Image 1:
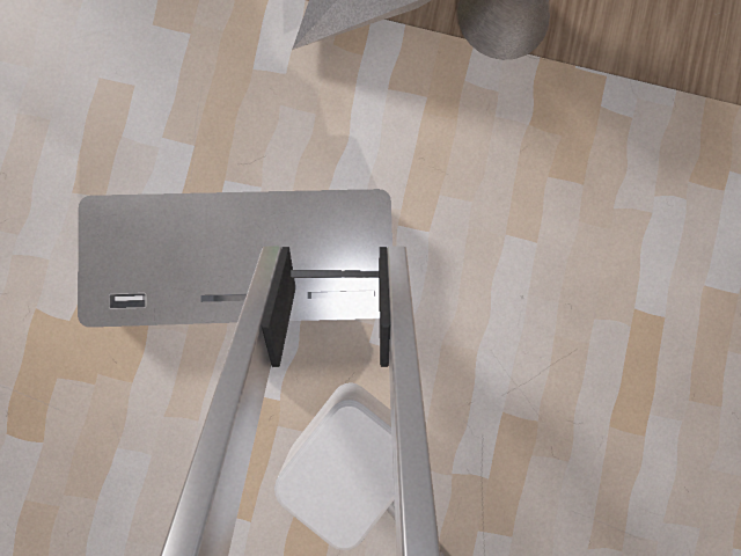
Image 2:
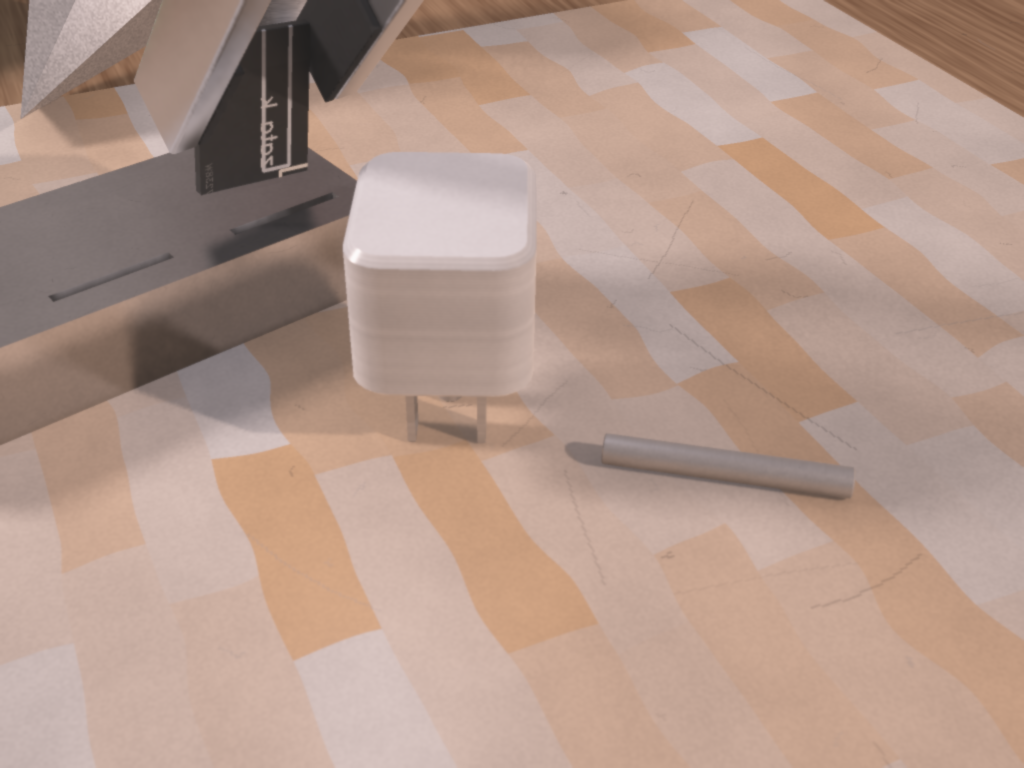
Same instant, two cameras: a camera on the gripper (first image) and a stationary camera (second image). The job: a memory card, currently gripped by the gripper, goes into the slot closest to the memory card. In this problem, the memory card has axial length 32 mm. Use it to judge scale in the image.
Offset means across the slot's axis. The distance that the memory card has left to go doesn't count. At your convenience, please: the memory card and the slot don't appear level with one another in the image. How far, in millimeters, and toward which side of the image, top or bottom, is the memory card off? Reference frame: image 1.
Toward the top, 6.6 mm

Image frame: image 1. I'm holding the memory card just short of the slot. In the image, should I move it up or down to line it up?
down

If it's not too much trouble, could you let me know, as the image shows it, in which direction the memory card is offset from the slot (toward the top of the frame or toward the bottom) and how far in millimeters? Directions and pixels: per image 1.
Toward the top of the frame, 6.6 mm

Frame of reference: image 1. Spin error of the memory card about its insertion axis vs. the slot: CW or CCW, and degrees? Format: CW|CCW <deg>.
CW 2

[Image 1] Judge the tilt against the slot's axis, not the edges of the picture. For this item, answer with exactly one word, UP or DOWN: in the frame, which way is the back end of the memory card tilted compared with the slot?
DOWN

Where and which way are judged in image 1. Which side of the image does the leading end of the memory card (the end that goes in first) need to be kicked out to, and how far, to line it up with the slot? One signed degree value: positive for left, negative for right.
-5°

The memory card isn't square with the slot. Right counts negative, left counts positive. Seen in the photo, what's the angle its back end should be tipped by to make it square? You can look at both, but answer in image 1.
5°

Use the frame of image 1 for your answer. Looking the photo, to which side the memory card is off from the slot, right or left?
Left

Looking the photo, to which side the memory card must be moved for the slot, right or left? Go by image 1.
Right

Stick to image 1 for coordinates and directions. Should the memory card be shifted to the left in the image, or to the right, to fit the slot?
It should be shifted to the right.
